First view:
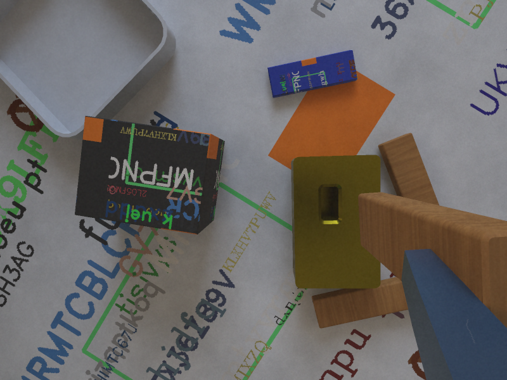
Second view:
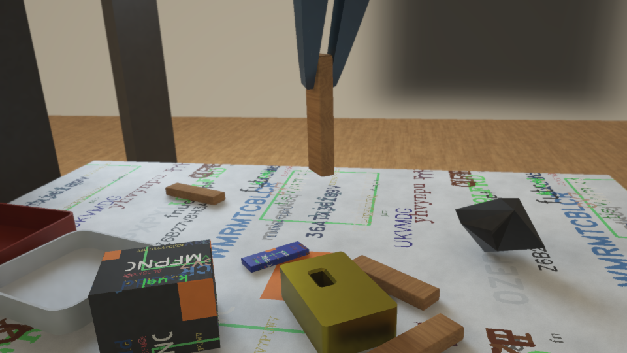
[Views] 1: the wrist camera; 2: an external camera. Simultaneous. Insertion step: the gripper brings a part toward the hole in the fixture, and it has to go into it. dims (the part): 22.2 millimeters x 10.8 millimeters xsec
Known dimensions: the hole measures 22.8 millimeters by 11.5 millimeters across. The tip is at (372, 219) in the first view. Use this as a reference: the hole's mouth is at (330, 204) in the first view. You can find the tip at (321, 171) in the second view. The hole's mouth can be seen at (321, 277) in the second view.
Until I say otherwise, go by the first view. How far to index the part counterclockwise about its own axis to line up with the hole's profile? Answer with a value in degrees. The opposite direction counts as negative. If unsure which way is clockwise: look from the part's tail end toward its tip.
-3

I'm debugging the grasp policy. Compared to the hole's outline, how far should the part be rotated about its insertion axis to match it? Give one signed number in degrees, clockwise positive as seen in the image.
3°

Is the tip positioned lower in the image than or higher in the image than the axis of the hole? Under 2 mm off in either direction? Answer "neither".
Higher

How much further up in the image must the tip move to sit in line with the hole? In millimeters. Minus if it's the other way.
-3.0

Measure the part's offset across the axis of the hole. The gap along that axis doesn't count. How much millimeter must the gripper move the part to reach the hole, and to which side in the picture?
3.0 mm to the left

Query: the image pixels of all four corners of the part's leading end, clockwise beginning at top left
(359, 195), (382, 193), (385, 243), (362, 244)

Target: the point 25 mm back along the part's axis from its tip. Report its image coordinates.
(394, 231)

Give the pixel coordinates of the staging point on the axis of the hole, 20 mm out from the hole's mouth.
(335, 207)

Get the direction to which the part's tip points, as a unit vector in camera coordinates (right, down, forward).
[0.06, -0.07, 1.00]

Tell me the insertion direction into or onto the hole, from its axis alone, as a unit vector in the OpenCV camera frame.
[0.06, -0.07, 1.00]

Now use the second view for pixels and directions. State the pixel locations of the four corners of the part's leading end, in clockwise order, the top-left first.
(309, 169), (320, 167), (333, 174), (321, 177)

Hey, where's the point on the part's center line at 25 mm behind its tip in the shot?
(320, 137)

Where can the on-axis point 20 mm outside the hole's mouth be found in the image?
(321, 253)

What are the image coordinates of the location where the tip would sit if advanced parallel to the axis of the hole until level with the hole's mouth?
(324, 274)

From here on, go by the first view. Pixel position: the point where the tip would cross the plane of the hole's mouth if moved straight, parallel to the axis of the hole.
(334, 199)
